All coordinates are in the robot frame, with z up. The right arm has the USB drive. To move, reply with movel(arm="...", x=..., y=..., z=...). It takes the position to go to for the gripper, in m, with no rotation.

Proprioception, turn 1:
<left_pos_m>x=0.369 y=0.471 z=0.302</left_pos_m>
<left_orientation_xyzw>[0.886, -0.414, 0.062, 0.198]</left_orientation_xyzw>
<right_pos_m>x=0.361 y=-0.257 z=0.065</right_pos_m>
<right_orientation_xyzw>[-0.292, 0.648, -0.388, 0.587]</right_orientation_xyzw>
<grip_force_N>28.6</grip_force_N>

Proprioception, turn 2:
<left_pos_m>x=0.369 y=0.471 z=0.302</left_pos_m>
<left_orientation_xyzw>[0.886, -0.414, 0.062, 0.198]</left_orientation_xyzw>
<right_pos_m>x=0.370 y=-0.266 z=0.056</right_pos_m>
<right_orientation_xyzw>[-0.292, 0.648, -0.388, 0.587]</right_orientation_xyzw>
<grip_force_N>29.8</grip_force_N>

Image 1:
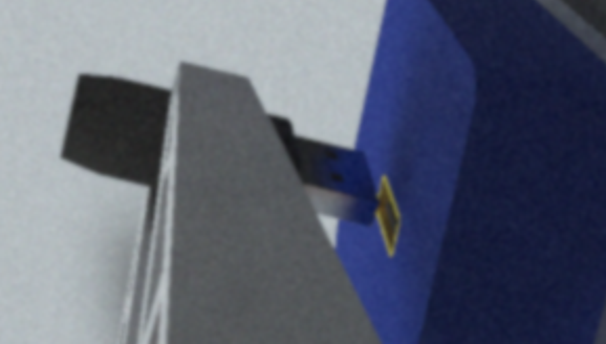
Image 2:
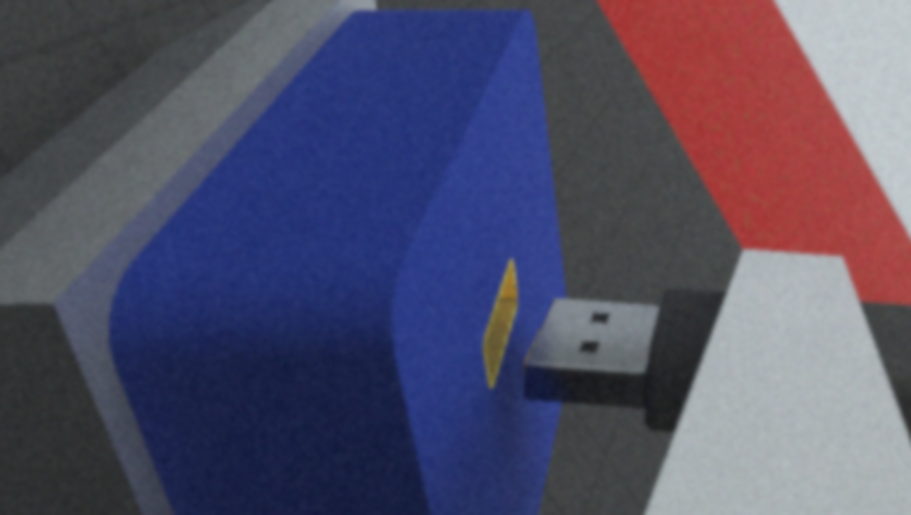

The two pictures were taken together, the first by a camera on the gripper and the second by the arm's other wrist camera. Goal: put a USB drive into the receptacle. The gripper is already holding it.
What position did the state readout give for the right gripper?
x=0.370 y=-0.266 z=0.056
